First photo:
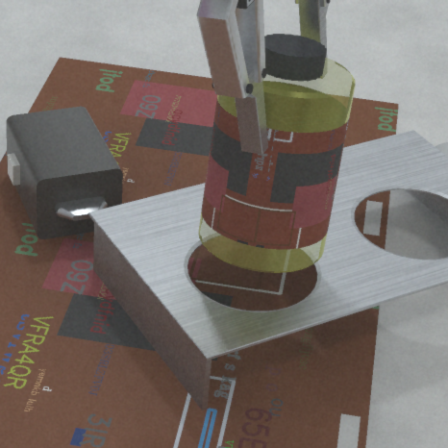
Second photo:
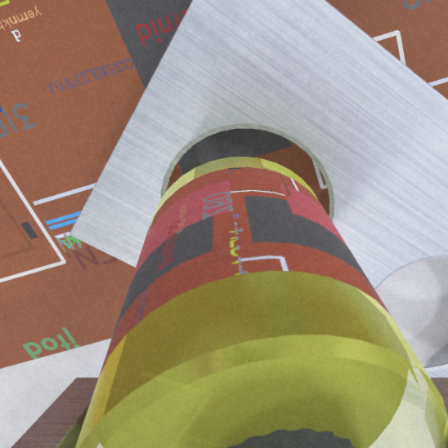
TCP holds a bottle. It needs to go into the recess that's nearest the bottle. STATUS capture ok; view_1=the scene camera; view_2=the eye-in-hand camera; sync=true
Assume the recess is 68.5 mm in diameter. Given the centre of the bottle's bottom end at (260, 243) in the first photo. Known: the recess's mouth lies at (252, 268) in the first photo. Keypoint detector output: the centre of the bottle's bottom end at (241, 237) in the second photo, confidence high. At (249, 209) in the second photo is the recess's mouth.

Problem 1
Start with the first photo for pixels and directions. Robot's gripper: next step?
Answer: Swing the bottle's tail end 3° to the left and 8° toward the viewer, pivoting on its leading end. Move the bottle 2.7 mm to the left and 2.6 mm away from the viewer. Then push it straight in.

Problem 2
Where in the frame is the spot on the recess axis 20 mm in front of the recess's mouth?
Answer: (255, 237)

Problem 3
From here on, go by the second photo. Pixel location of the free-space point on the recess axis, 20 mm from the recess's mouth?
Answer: (244, 231)

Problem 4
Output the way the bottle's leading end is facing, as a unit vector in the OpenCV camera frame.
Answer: [-0.22, -0.40, 0.89]

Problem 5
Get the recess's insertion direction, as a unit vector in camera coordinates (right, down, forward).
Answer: [-0.06, -0.41, 0.91]

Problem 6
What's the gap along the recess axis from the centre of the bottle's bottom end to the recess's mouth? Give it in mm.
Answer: 18.7 mm

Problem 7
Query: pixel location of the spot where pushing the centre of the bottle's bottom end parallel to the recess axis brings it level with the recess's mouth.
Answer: (245, 217)

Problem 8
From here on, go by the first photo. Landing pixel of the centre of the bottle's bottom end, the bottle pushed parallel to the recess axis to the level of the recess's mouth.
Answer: (257, 272)
